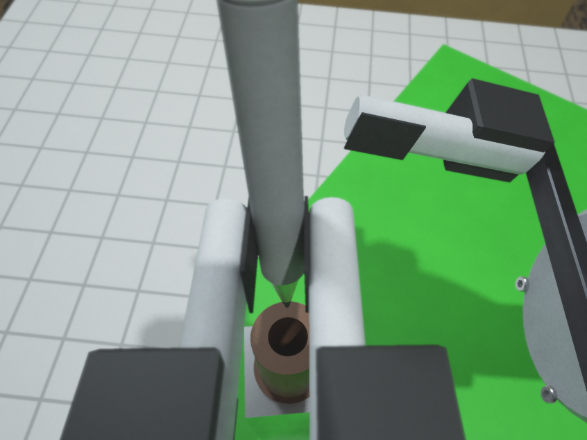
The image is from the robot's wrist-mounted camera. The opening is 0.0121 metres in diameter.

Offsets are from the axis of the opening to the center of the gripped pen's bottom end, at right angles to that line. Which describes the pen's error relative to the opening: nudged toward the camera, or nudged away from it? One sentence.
It's nudged away from the camera.
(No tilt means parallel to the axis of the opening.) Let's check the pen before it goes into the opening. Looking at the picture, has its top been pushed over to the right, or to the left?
Left
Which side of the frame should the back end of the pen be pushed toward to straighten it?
Right
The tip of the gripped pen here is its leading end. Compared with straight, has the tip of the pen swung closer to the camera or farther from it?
closer
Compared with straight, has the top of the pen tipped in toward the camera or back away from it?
It has tipped 10 degrees back away from the camera.
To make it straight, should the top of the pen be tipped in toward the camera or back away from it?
It should be tipped 10 degrees in toward the camera.
